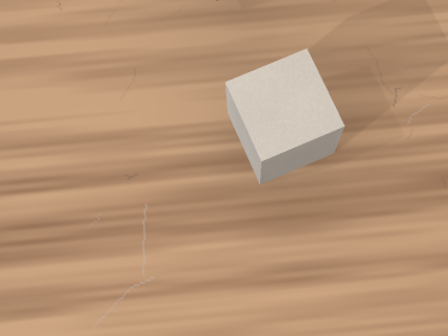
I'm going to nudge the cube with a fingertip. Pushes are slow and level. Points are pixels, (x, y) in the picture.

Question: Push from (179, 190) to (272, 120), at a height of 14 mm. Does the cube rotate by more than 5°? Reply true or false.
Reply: false
